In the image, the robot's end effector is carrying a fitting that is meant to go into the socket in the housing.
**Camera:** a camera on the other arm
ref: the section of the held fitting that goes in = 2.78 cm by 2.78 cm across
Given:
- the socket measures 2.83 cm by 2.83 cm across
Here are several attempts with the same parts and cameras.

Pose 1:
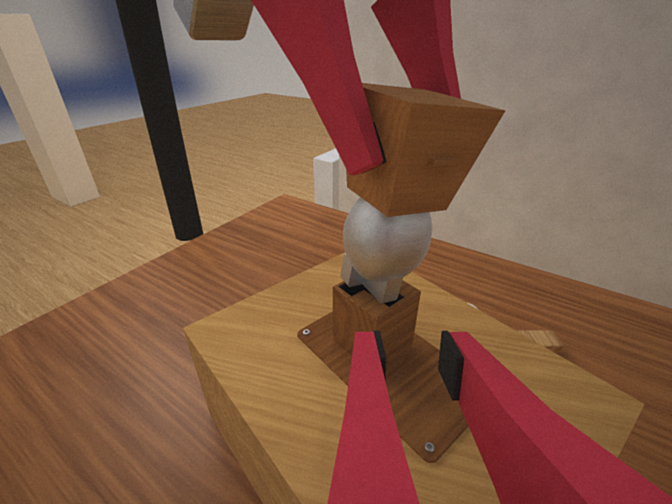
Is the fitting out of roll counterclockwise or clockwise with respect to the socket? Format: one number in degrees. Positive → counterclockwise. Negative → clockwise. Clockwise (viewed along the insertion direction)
-11
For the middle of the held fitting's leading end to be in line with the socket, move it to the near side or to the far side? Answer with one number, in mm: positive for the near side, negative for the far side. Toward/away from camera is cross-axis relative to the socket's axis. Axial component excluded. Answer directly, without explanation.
-1.7

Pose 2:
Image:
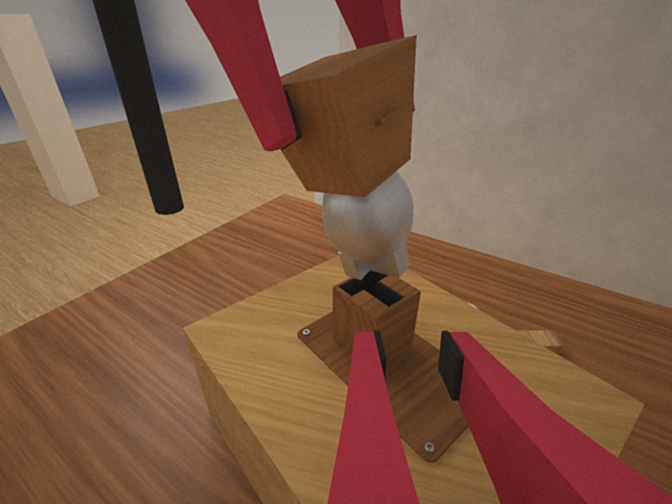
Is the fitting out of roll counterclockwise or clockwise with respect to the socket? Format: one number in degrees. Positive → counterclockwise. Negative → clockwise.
+9
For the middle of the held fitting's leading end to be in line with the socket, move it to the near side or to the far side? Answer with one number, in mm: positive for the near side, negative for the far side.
-2.3

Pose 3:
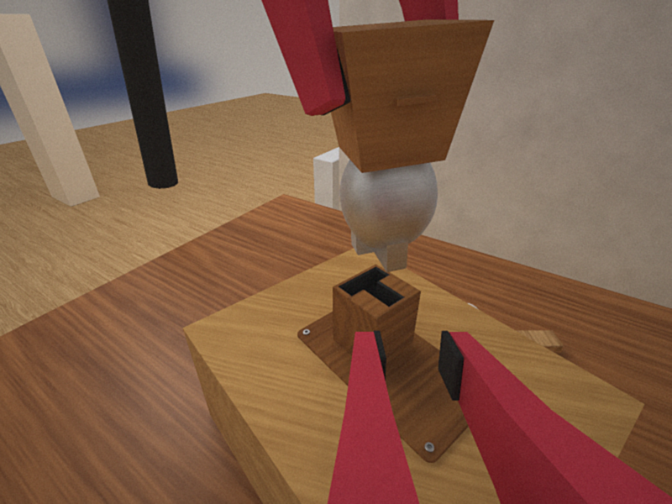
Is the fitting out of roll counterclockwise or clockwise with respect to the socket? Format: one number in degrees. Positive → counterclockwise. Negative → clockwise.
-26
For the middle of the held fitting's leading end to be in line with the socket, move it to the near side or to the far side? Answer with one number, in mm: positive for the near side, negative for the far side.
-5.0

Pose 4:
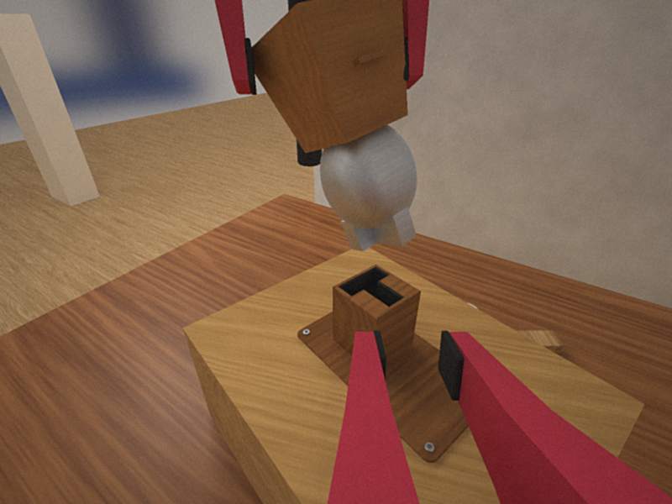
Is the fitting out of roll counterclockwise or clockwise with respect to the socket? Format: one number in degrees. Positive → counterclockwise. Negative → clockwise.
-1
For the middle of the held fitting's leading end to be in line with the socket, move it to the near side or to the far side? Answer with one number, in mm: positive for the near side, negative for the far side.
-3.5
